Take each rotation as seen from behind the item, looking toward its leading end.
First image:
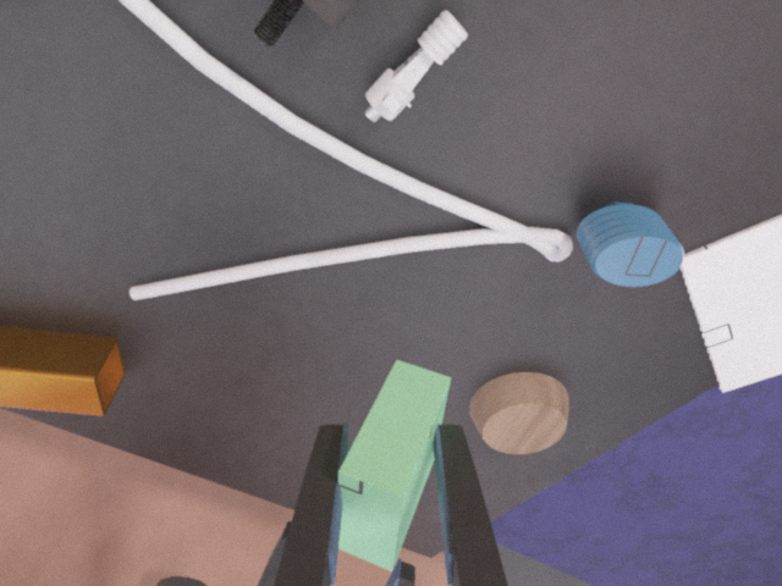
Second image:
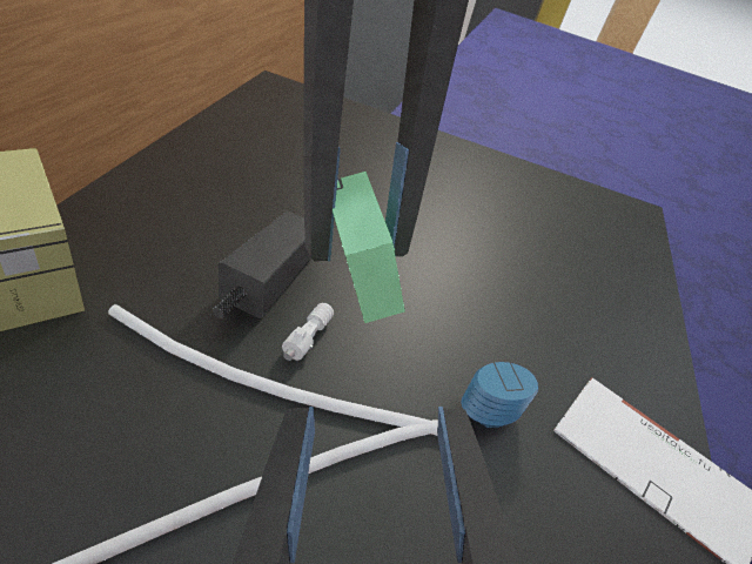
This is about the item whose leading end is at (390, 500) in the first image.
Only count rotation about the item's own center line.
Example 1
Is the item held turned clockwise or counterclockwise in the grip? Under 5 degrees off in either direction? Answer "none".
clockwise
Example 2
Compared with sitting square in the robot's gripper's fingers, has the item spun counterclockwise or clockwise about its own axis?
clockwise
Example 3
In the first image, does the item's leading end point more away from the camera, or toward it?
away
